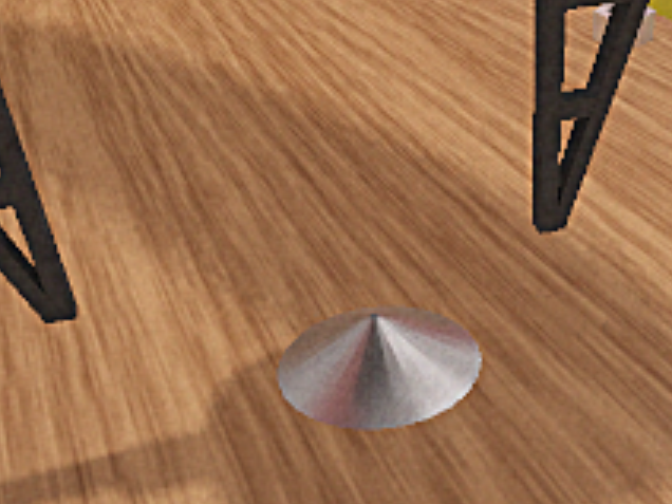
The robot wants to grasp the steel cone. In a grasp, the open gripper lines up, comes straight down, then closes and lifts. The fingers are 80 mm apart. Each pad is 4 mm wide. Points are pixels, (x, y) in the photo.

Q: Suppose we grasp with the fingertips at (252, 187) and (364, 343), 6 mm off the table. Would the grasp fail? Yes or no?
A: Yes
